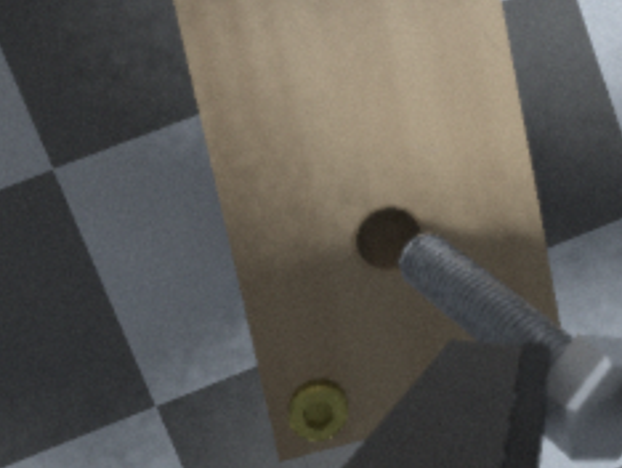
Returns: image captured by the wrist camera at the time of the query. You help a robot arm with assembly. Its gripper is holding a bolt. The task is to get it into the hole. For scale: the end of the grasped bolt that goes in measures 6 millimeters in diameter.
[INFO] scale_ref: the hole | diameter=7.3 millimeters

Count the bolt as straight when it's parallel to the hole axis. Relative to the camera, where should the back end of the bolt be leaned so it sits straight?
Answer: Toward the camera

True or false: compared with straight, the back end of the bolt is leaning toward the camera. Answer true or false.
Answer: false

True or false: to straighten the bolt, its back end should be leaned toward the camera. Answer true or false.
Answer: true

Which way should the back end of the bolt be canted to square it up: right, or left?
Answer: It should be canted left.

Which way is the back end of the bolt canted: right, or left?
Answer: It's canted right.

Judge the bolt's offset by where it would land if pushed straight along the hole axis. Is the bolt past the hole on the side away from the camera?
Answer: Yes

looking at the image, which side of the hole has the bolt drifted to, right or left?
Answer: right
